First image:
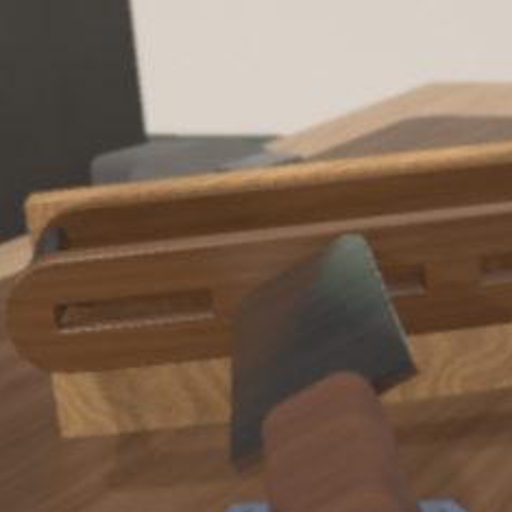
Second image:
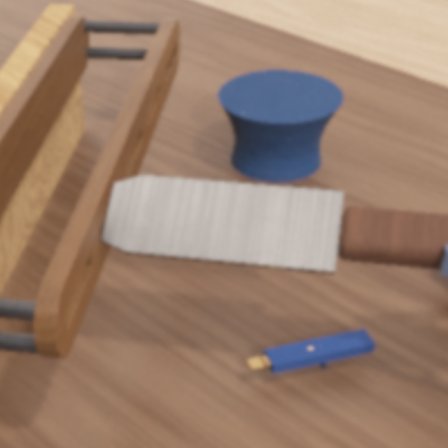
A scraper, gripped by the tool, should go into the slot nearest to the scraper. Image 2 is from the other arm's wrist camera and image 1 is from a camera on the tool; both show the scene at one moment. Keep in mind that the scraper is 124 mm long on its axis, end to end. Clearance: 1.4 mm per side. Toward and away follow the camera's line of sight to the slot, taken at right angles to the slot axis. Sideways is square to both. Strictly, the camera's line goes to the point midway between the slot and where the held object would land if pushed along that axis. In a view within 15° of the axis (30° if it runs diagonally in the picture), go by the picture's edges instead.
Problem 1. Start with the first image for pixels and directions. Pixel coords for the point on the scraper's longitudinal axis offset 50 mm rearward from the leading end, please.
(315,367)
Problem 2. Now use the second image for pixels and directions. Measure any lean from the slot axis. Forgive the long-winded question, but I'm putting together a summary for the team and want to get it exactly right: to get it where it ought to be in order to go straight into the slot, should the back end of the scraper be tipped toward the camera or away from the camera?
Away
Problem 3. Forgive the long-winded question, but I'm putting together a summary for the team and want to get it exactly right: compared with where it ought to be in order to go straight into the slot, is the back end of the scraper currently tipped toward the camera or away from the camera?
Toward
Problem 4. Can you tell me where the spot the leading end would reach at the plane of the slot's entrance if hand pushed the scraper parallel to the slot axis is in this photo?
(102,211)
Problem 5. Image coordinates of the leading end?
(108,212)
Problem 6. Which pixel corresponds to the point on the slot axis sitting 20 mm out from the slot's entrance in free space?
(174,216)
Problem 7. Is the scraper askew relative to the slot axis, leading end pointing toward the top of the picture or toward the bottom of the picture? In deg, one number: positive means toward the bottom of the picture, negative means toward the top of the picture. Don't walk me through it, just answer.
-1
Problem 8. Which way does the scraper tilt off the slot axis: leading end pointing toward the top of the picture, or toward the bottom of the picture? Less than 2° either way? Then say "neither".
neither
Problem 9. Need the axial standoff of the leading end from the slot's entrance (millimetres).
1.8 mm
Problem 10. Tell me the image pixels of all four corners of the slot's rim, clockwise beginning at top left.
(119,181), (120,195), (100,245), (99,230)
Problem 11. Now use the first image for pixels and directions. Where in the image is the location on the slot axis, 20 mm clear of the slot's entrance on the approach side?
(363,322)
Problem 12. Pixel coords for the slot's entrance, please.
(347,287)
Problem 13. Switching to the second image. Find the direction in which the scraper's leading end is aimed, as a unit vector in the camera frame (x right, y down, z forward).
[-0.98, -0.12, 0.17]
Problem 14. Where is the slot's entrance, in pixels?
(110,212)
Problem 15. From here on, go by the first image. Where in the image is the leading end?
(297,265)
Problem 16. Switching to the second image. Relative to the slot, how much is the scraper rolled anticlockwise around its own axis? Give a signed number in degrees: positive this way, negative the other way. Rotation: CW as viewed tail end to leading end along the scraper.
26
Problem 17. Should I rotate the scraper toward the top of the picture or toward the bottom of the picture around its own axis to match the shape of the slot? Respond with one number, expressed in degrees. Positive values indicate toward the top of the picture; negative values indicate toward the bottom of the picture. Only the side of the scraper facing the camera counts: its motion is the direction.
26
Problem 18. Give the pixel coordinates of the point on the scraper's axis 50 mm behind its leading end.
(277,227)
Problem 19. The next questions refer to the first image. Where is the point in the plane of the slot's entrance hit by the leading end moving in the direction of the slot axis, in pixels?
(296,263)
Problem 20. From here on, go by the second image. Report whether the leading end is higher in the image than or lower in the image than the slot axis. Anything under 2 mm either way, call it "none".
none
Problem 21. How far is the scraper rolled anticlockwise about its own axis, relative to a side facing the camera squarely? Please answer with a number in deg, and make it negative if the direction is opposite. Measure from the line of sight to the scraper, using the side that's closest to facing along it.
-32
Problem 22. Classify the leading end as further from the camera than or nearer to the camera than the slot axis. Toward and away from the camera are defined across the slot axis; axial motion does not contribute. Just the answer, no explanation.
Nearer
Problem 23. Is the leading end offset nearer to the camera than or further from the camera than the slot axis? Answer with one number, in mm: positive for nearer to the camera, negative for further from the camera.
10.6
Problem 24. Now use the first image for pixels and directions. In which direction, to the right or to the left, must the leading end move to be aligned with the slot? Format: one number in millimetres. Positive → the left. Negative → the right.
-7.2
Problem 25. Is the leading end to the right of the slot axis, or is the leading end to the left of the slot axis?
Left
